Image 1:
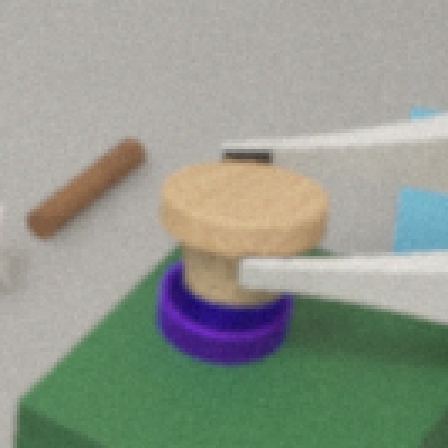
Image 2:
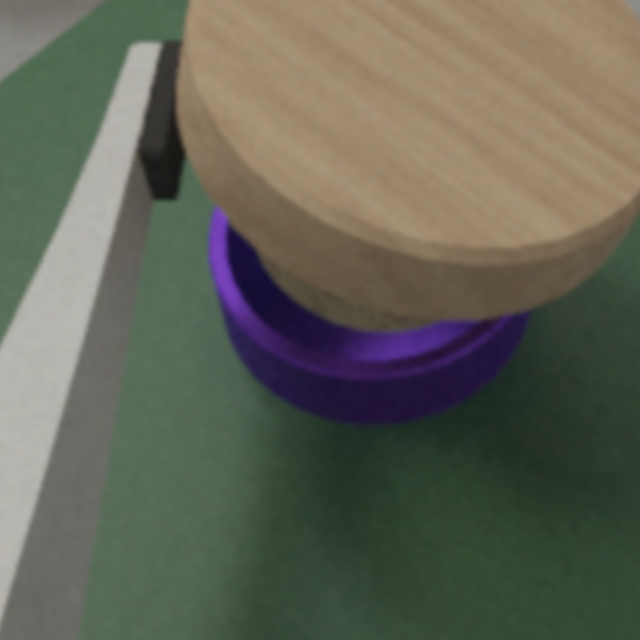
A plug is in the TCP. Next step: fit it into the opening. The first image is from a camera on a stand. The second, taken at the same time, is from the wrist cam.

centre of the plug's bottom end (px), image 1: (234, 284)
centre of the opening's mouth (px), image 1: (226, 293)
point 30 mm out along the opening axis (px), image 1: (240, 213)
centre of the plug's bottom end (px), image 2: (373, 221)
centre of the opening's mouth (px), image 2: (374, 225)
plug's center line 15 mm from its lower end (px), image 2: (406, 138)
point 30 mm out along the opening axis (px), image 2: (363, 44)
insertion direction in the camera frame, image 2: [0.00, 0.68, 0.73]
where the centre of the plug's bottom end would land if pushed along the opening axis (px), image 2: (375, 239)
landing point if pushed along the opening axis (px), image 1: (233, 293)
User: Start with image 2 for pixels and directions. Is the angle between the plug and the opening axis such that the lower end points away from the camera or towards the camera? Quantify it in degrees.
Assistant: away, 1°
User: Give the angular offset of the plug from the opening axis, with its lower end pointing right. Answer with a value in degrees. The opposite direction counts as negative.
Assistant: -15
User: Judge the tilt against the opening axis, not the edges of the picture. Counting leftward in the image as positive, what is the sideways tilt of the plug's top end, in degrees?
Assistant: -15°
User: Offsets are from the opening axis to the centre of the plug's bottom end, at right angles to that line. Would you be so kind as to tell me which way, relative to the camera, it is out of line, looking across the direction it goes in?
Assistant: Toward the camera
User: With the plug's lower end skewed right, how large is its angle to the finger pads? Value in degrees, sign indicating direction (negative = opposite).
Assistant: -15
